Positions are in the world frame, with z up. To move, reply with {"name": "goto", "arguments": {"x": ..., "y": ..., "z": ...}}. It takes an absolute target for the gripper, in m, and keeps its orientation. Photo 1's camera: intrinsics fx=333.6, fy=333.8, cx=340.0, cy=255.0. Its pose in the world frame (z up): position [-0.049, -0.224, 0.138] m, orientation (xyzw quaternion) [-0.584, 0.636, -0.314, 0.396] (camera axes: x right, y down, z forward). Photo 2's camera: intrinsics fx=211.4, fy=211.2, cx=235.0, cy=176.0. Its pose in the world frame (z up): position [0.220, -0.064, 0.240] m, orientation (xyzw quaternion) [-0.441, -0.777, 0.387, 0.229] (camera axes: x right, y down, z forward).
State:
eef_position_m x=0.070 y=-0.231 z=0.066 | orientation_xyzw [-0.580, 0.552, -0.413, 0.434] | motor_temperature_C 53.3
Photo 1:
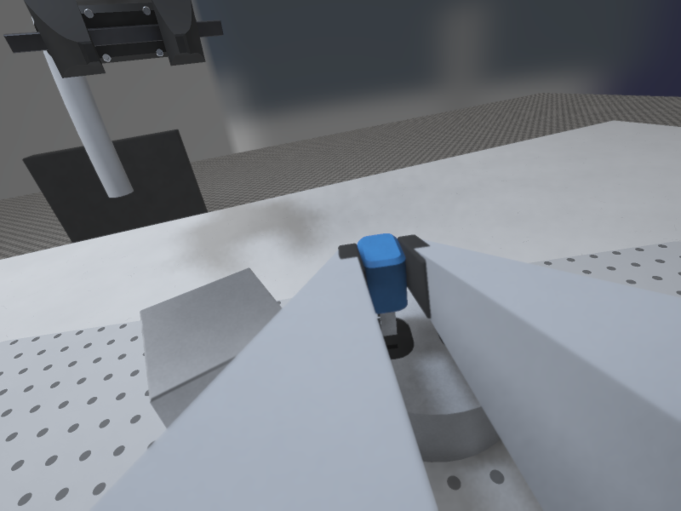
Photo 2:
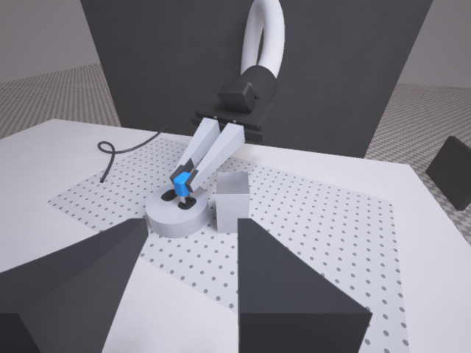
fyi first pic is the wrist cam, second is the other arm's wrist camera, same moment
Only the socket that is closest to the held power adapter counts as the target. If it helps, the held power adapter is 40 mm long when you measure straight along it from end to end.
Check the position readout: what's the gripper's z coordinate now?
0.066
